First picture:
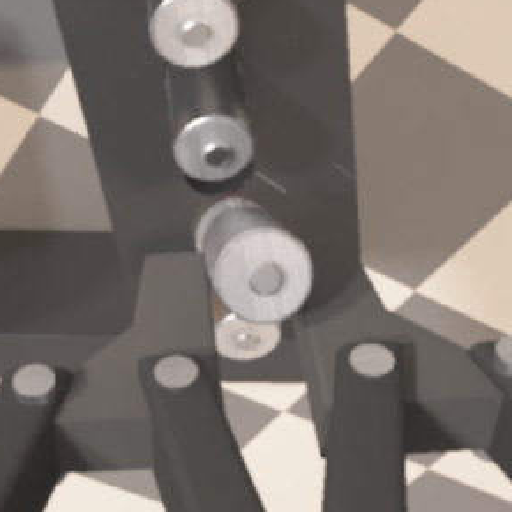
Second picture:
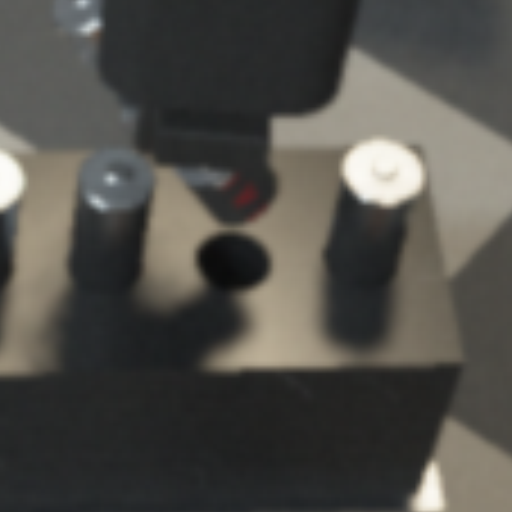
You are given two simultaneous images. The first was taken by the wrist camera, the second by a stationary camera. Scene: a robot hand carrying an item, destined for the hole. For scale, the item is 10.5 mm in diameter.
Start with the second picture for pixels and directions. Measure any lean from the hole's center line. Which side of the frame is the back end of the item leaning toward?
Left
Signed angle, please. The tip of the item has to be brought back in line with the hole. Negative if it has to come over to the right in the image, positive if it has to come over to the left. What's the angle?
33.5°
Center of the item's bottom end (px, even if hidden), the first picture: (228, 228)
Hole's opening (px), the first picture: (218, 168)
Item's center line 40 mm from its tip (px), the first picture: (260, 271)
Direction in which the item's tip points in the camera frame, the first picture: [0.05, -0.22, 0.97]
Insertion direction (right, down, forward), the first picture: [-0.01, -0.72, 0.69]
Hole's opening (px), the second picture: (233, 261)
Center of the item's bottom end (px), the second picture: (245, 197)
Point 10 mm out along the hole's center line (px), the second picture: (242, 216)
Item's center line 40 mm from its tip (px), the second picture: (101, 16)
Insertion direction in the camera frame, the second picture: [-0.03, 0.56, 0.82]
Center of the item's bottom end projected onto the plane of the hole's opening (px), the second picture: (232, 260)
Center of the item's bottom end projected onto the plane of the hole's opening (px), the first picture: (219, 167)
